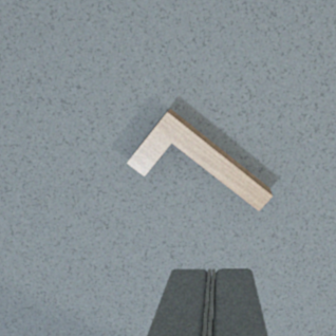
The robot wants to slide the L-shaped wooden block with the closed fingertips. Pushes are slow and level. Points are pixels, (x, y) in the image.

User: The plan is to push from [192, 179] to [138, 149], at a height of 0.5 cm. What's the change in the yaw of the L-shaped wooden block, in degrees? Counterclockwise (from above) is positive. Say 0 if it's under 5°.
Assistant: -13
